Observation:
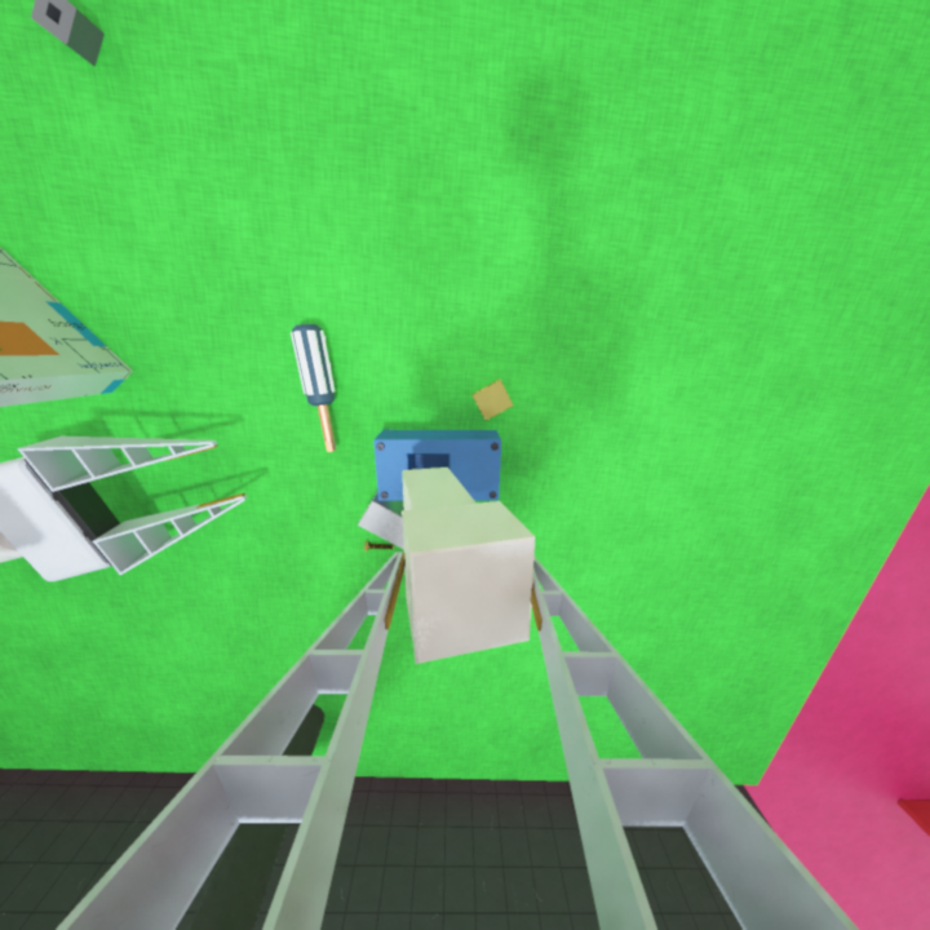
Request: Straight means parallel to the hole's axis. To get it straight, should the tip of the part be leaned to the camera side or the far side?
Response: Lean it 7° to the camera side.

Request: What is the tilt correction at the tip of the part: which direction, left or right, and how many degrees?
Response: Right, 12°

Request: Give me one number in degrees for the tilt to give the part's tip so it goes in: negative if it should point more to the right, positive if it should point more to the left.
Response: -12°

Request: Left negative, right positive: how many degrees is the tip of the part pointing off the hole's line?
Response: -12°
